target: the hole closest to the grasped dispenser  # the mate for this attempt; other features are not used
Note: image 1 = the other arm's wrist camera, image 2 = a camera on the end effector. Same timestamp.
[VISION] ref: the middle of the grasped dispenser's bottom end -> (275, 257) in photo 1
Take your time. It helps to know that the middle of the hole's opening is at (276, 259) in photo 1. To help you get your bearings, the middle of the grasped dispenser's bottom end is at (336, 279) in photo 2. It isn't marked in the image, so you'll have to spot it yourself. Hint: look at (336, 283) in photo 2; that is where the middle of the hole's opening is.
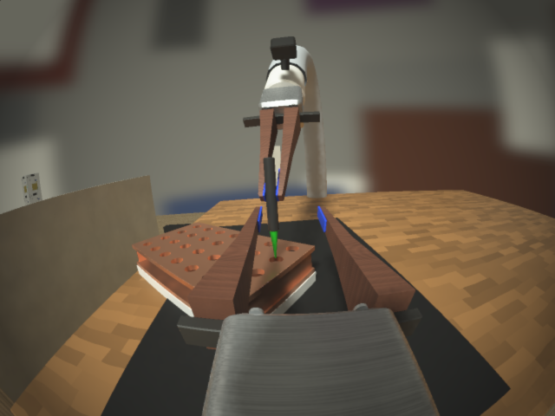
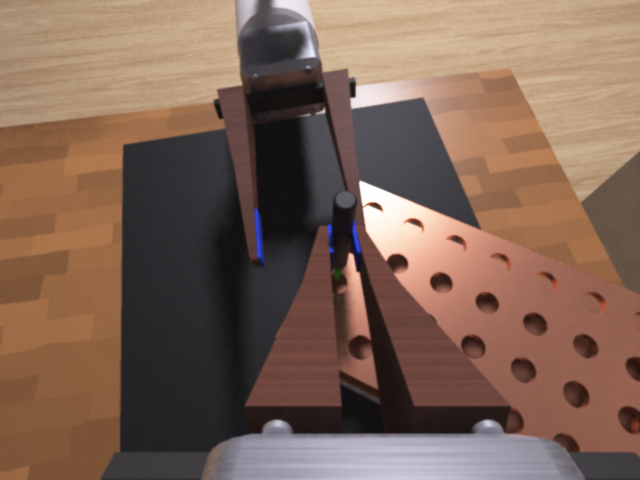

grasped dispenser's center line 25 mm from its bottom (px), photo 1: (273, 232)
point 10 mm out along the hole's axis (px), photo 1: (275, 249)
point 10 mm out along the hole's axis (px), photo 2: (337, 277)
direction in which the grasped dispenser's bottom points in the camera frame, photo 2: [0.00, 0.44, 0.90]
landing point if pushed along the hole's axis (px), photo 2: (336, 280)
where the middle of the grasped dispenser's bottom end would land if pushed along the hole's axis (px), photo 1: (275, 260)

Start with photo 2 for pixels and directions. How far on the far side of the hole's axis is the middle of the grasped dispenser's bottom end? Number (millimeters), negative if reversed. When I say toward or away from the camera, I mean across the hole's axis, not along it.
+1

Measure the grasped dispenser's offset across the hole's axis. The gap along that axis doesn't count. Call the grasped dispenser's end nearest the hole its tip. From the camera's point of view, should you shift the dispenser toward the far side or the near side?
The near side

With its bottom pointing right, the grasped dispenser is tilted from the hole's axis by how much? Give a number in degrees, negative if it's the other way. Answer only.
0

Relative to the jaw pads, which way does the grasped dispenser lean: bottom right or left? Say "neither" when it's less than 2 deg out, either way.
neither

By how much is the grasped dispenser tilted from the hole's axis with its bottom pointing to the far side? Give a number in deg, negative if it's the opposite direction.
0
